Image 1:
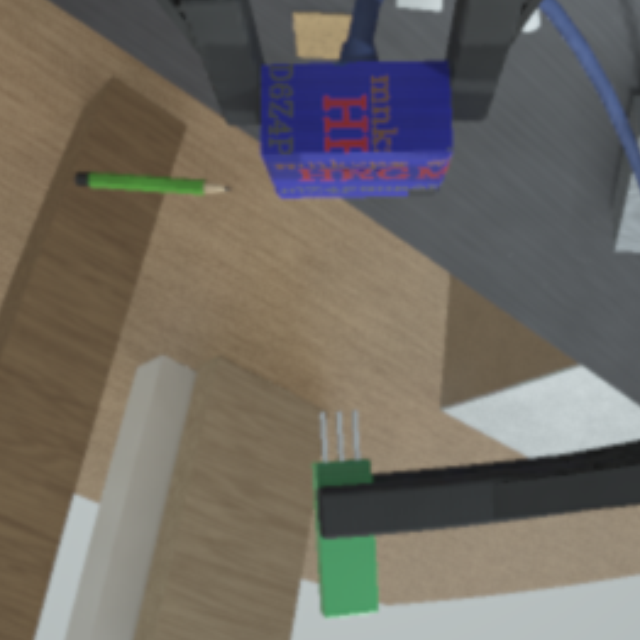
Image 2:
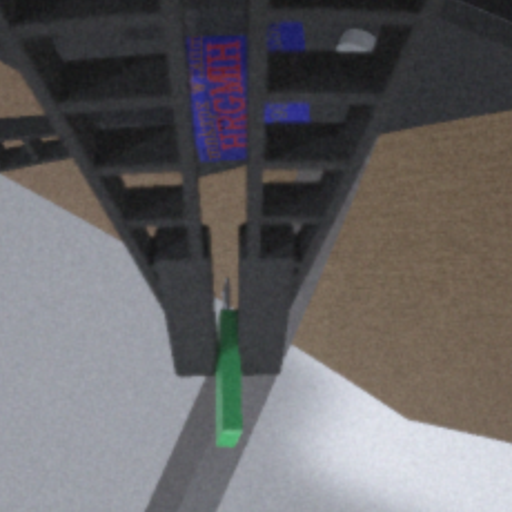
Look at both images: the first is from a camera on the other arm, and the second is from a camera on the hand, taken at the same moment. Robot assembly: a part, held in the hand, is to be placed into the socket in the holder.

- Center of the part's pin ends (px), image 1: (338, 411)
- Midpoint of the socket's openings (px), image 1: (361, 170)
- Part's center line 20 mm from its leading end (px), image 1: (345, 538)
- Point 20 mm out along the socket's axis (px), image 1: (363, 294)
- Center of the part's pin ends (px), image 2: (225, 284)
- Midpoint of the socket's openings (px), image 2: (221, 121)
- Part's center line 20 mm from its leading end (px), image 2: (228, 376)
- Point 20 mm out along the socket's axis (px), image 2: (222, 196)
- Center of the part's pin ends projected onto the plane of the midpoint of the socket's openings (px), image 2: (224, 132)
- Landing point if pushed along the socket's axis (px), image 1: (336, 170)
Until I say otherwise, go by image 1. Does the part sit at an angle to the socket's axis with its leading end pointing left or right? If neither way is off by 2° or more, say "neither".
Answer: Left
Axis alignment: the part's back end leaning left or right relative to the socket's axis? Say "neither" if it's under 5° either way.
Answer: neither
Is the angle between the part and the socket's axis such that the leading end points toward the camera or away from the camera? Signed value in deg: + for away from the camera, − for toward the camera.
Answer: -2
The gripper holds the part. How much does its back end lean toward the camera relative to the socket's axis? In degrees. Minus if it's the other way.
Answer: -2
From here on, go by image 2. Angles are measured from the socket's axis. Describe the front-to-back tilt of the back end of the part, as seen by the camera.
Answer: Leaning toward the camera
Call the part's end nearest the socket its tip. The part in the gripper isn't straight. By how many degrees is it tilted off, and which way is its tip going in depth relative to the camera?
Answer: 3°, tip away from the camera
